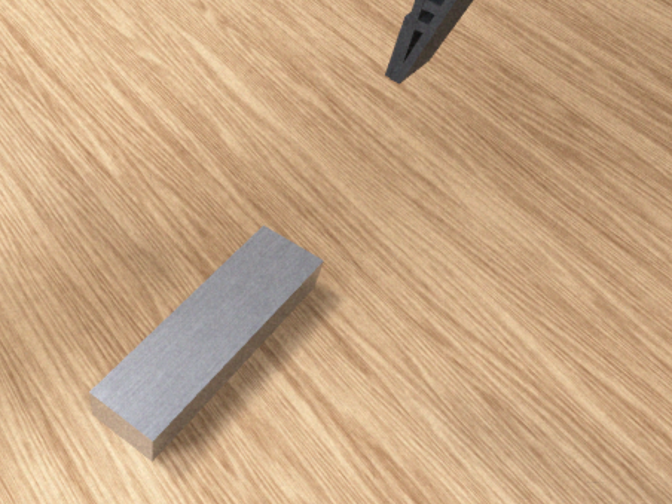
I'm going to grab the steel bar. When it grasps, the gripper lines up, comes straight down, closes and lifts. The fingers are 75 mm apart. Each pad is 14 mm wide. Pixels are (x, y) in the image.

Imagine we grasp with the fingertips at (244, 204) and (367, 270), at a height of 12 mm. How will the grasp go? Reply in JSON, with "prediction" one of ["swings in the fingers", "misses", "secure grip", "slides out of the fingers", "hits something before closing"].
{"prediction": "misses"}
